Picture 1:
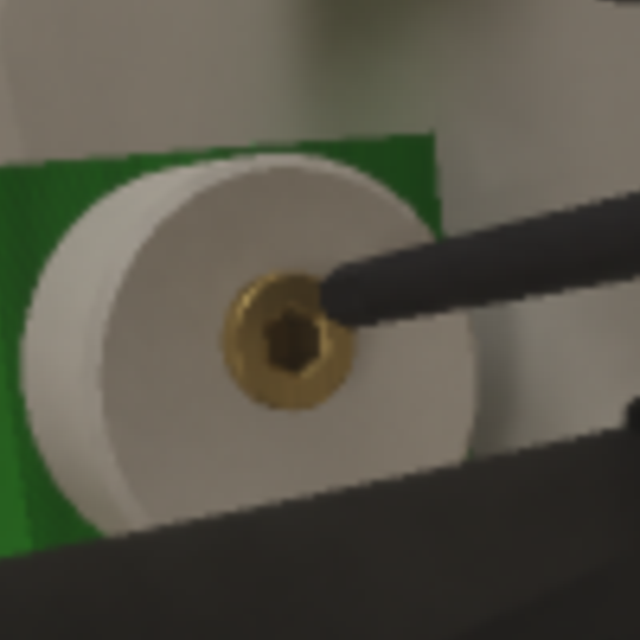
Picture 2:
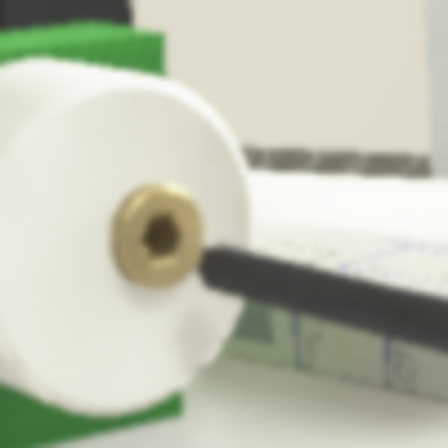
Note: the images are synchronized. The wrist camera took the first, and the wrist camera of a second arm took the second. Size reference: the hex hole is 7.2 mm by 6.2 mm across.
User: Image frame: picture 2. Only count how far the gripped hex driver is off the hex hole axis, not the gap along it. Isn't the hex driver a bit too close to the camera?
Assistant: No
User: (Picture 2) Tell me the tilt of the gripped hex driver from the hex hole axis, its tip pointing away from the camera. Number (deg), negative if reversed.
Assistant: -6
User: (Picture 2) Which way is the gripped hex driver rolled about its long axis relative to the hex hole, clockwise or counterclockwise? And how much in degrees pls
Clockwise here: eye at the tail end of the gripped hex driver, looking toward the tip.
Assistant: 2° clockwise
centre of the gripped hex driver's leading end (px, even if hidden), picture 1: [343, 297]
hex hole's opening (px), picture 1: [296, 341]
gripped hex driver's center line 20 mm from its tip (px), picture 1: [438, 277]
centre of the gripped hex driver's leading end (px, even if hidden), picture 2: [211, 265]
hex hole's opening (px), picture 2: [164, 238]
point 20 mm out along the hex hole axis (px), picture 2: [251, 261]
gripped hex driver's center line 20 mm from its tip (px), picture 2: [313, 291]
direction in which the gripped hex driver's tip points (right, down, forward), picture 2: [-0.57, 0.00, 0.82]
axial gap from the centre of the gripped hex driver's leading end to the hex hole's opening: 0.5 cm
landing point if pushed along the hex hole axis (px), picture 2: [190, 260]
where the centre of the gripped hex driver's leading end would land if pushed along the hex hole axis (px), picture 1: [322, 296]
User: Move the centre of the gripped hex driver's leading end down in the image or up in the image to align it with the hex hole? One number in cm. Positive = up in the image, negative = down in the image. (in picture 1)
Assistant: -0.5
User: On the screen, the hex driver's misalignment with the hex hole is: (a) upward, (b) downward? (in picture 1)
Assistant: (a) upward
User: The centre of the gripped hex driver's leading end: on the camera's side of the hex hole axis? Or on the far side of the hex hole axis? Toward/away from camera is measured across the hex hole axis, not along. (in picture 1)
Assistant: far side
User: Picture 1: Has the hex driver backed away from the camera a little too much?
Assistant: Yes
